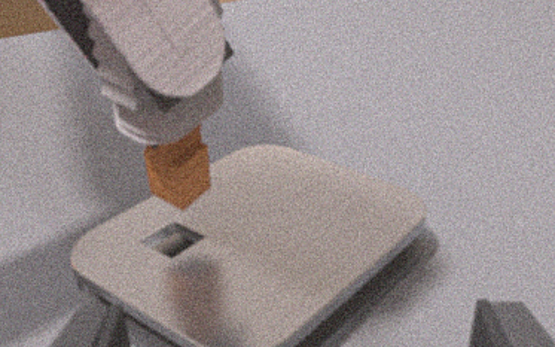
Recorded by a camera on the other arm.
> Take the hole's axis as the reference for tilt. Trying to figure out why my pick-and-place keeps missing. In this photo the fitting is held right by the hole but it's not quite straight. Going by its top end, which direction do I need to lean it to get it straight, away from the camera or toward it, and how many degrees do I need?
Away from the camera, 13°

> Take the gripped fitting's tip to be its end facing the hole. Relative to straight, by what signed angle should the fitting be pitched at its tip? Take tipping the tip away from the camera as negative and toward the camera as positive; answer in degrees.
+13°

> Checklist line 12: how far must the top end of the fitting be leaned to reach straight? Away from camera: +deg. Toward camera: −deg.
13°

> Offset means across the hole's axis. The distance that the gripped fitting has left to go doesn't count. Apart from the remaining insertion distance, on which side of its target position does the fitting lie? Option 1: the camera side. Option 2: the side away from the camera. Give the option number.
2

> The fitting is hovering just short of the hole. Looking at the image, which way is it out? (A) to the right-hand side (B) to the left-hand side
A

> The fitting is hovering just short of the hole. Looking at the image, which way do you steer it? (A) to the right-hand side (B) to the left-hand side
B

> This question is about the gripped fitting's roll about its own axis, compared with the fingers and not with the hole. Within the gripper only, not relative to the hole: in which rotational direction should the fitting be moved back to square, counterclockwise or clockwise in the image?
Clockwise
